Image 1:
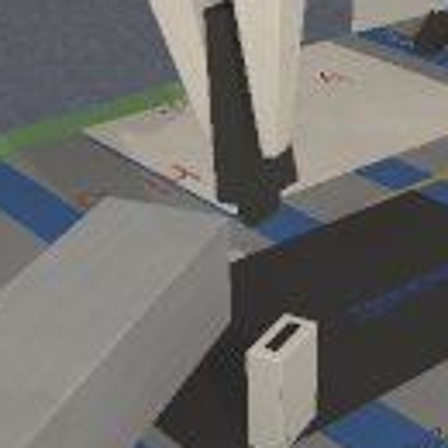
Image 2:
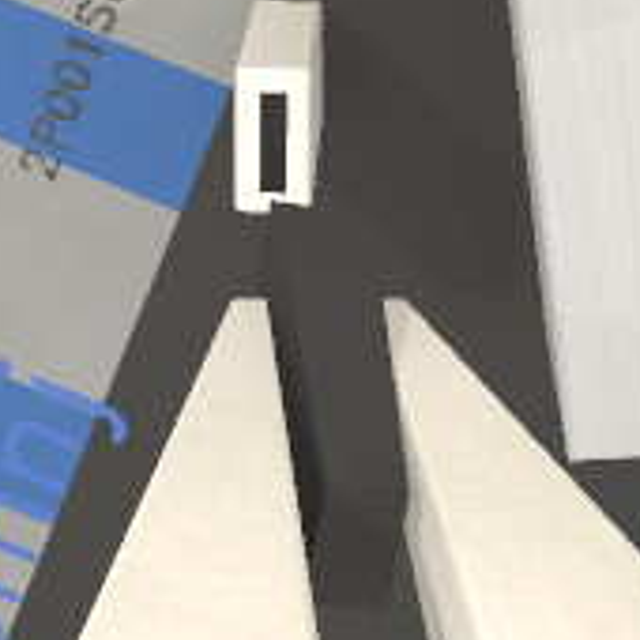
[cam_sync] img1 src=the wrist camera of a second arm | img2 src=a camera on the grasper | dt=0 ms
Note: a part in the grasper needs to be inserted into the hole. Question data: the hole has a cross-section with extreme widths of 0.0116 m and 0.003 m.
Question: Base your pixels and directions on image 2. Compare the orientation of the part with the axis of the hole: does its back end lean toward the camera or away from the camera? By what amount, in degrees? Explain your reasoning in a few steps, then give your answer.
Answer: Tip at (301, 252)
30 mm back along its center line: (334, 433)
If it were straight, that would be at (277, 436)
The difference has a component of 12.0 px toward the camera
At about 12.03 px/mm, that's 12.0 / 12.03 = 1.0 mm
Its back end leans asin(1.0 / 30) = 2° that way, so its tip points away from the camera
=> toward, 2 degrees

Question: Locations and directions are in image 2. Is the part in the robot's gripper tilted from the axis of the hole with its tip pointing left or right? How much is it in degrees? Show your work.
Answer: Tip at (301, 252)
30 mm back along its center line: (334, 433)
If it were straight, that would be at (277, 436)
The difference has a component of 56.5 px right
At about 13.63 px/mm, that's 56.5 / 13.63 = 4.1 mm
Its back end leans asin(4.1 / 30) = 8° that way, so its tip points left
=> left, 8 degrees

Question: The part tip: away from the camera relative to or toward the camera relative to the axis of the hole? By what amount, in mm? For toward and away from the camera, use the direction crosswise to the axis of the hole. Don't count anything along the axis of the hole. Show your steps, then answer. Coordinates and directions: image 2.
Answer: Image 2: tip at (301, 252), hole at (273, 142)
Image 1: tip at (262, 219), hole at (282, 336)
Let g be the gap along the axis, d the offset away from image 2's camera, and s the offset to the right in image 2
s ≈ 4.5 mm
In image 2 it looks 9.3 mm out along the axis: 0.39 g + 0.92 d - 0.03 s = 9.3
In image 1 it looks 22.8 mm out along the axis: 0.84 g + 0.44 d + 0.32 s = 22.8
Solving: g = 25.8 mm, d = -0.7 mm
=> toward, 0.7 mm

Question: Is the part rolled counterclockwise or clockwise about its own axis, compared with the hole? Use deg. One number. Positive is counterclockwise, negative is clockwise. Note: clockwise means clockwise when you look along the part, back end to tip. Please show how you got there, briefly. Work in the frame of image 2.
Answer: Across its tip, its midline runs from (292, 251) to (309, 254)
Matched to the hole, that would run from (292, 253) to (309, 252)
So it's rolled about 10° clockwise
=> -10

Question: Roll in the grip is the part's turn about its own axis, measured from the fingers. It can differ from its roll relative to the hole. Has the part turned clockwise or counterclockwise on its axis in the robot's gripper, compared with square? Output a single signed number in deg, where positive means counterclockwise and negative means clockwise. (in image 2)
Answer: -10
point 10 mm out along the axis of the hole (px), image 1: (283, 294)
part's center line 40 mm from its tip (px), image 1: (233, 22)
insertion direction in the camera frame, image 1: [-0.01, 0.87, 0.49]
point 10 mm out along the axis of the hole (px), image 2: (265, 181)
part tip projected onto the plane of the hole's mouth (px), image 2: (315, 143)
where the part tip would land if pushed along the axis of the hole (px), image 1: (263, 330)

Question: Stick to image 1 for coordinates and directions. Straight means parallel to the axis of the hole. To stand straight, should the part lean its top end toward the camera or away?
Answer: toward

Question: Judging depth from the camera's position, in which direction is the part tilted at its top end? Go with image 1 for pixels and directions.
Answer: Away from the camera's position
